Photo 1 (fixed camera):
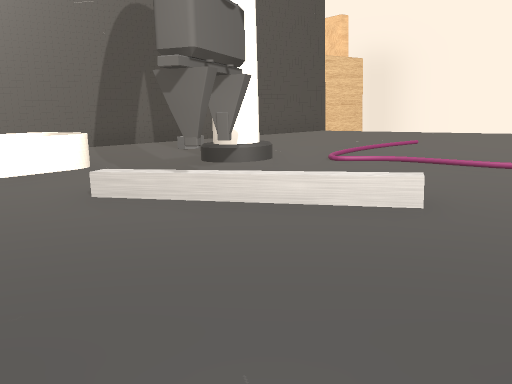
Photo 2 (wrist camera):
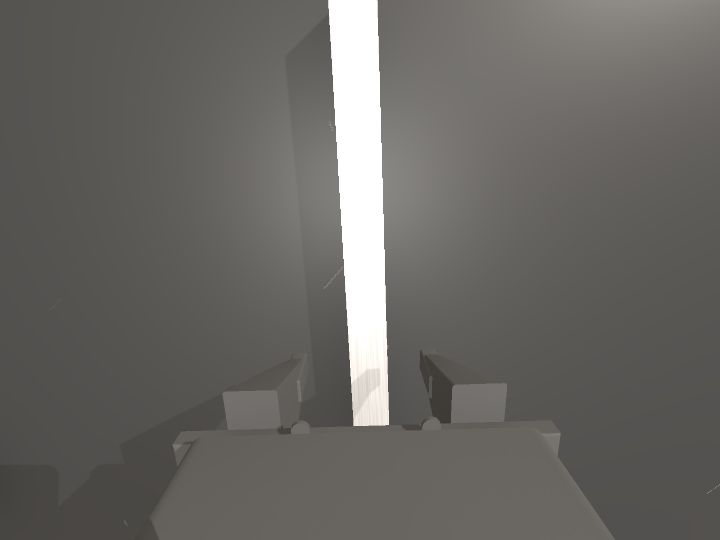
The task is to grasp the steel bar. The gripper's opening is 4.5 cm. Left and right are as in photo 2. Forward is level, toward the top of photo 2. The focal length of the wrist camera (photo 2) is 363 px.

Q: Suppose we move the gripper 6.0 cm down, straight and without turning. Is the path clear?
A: No
